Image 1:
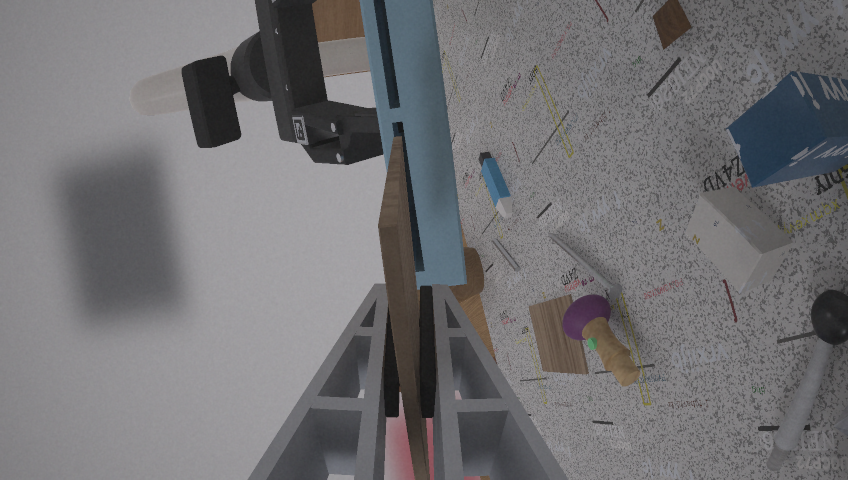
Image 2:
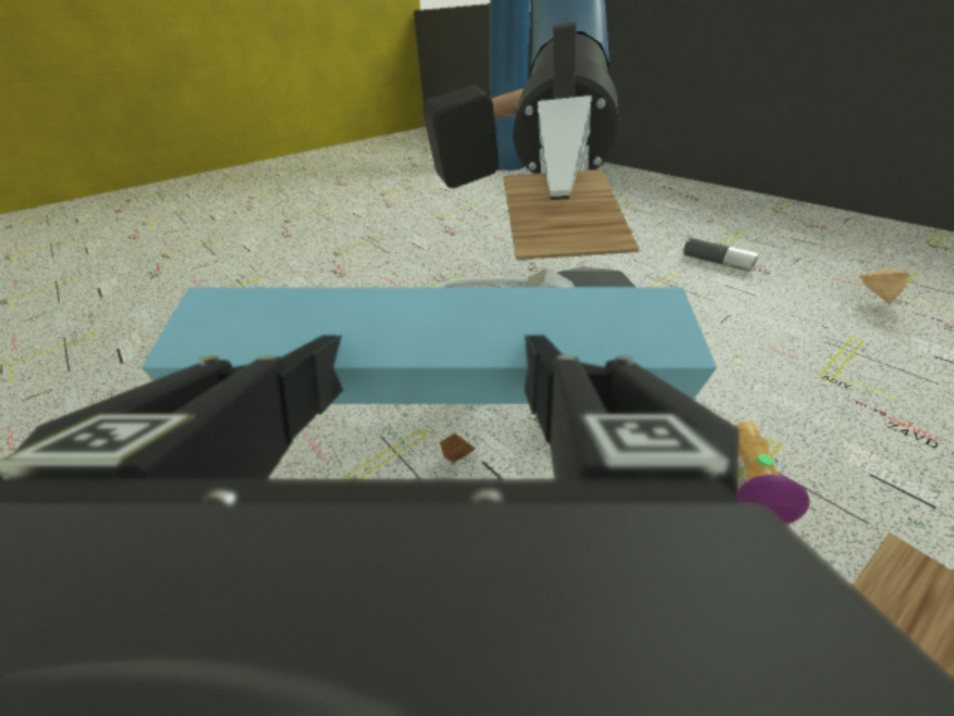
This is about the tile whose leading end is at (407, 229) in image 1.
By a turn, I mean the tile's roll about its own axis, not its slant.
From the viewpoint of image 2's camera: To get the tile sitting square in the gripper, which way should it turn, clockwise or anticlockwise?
anticlockwise
